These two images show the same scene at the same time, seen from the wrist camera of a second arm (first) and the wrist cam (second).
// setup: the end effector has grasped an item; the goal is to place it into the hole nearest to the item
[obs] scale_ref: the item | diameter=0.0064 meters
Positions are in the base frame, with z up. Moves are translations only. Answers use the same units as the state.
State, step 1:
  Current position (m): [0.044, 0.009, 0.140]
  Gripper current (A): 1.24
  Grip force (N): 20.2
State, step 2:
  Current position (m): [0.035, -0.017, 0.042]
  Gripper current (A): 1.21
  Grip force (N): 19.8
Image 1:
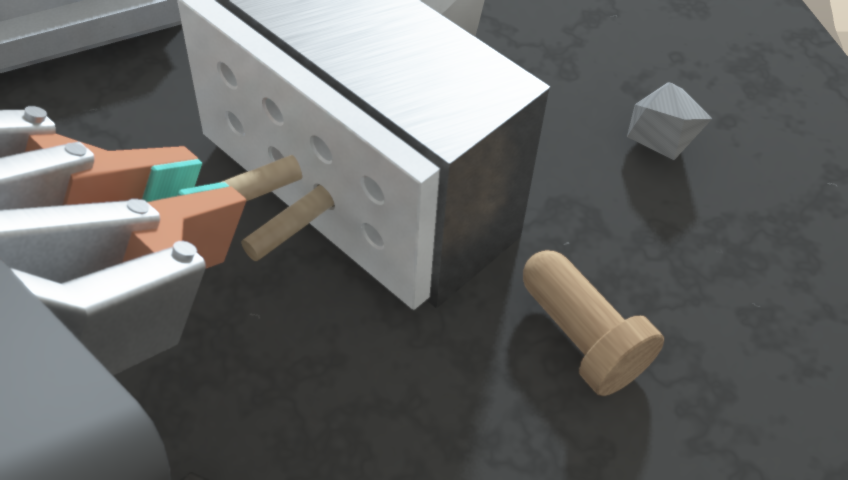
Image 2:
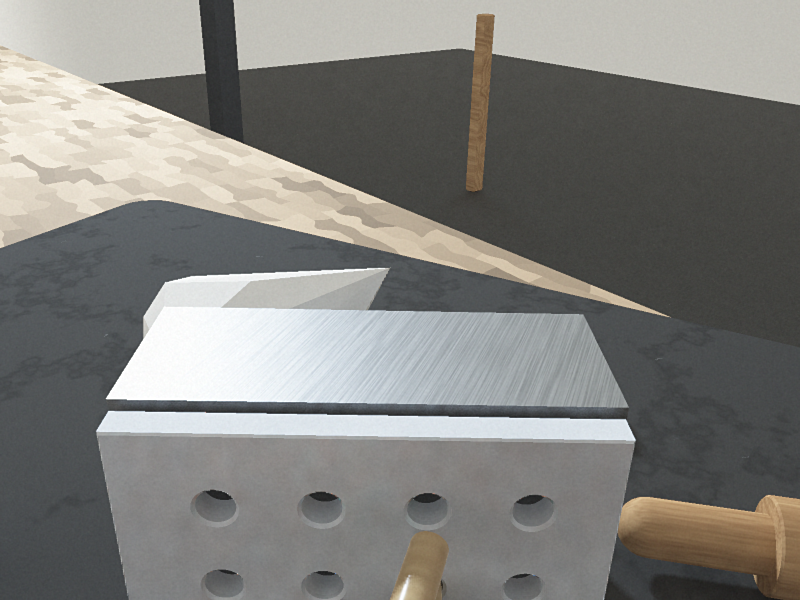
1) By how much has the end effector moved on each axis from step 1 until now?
[-0.009, -0.026, -0.098]
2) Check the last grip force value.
19.8 N
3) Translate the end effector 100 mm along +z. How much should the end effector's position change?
[0.000, 0.000, 0.100]
